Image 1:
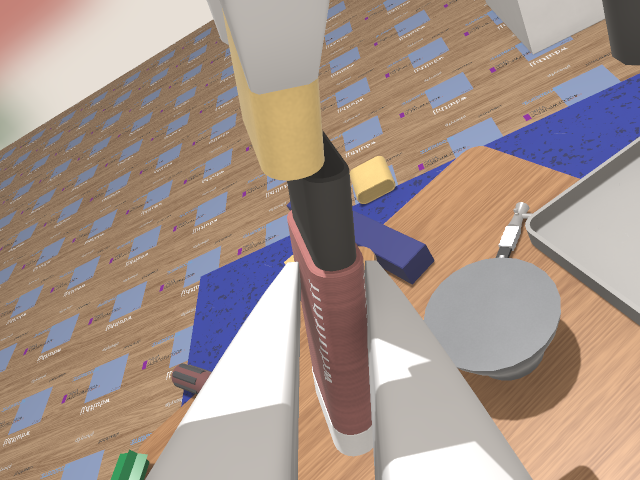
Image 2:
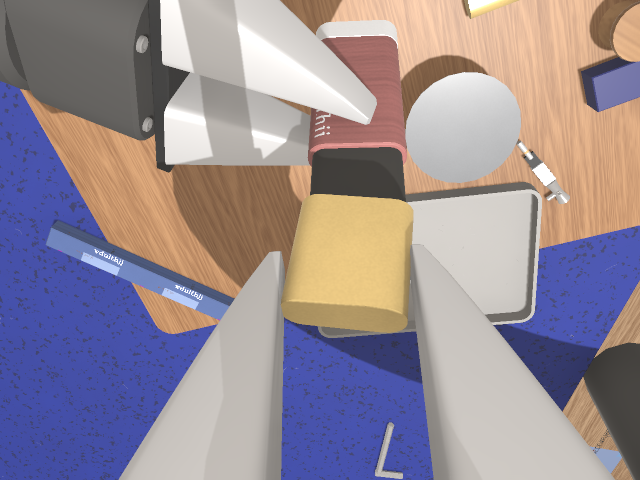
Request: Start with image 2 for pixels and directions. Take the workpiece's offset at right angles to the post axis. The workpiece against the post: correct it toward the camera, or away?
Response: away
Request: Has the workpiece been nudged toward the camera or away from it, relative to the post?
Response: Toward it
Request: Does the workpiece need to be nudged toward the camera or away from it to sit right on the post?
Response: Away from it
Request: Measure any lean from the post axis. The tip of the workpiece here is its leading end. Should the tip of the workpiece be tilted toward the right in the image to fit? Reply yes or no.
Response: no
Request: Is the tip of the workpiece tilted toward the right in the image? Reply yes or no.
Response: yes
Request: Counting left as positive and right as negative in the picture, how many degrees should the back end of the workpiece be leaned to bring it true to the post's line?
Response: -6°
